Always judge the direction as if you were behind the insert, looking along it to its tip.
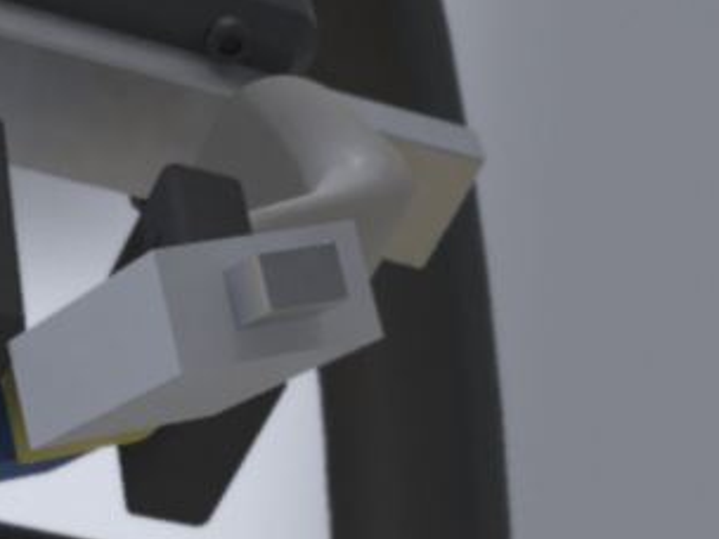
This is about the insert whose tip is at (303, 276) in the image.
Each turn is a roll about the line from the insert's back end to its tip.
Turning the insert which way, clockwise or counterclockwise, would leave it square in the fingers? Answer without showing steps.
counterclockwise

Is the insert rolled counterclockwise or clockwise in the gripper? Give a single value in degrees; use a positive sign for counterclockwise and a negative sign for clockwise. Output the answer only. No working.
-21
